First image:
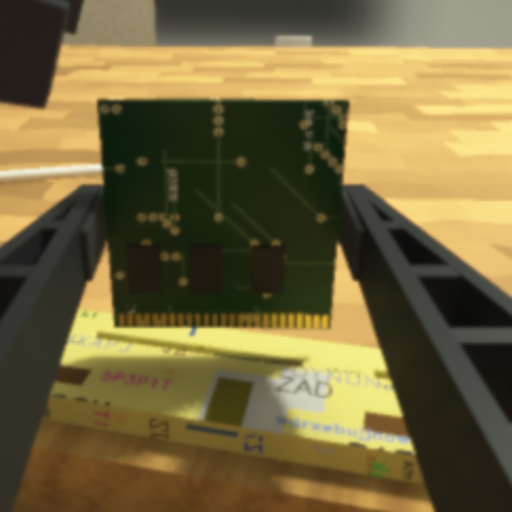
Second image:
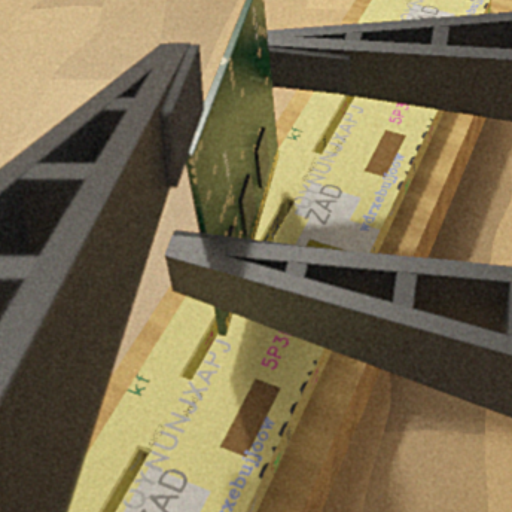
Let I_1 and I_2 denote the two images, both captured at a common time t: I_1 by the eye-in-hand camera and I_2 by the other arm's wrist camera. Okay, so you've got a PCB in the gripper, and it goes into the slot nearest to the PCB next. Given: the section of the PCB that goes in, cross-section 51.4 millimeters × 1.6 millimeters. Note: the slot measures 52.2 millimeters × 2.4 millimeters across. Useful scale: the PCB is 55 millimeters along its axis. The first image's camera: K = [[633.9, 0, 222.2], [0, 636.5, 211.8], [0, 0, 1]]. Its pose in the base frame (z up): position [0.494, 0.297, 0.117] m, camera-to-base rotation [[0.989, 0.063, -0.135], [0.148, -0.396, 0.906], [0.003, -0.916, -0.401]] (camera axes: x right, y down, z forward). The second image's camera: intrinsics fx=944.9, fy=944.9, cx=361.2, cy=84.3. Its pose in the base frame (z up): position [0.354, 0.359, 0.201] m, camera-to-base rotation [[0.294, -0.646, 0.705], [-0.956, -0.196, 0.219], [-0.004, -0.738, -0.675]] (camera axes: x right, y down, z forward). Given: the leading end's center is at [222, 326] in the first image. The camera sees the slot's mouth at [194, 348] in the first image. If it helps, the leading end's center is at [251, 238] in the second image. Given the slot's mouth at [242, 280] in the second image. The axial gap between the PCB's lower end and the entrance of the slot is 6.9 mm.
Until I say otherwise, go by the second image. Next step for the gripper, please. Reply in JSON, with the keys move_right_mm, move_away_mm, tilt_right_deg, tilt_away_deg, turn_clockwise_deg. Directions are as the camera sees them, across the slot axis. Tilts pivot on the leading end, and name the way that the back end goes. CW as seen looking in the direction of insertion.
{"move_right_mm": -3.3, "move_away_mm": -5.9, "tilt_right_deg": 0, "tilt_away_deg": 0, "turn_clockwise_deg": 13}

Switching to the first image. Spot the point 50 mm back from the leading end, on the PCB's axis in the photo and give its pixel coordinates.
[223, 121]

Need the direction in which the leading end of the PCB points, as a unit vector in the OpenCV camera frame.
[0.00, 0.92, 0.40]

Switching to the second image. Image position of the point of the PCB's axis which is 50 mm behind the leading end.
[229, 73]

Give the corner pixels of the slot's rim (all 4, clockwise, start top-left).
[286, 197], [295, 199], [191, 379], [181, 375]

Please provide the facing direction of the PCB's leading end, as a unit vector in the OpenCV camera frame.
[0.01, 0.74, 0.67]

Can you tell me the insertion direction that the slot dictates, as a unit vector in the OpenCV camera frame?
[0.00, 0.74, 0.67]

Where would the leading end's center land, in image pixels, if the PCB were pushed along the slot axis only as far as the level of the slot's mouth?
[254, 257]

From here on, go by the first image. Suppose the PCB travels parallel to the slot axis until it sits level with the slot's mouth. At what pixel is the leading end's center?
[222, 350]
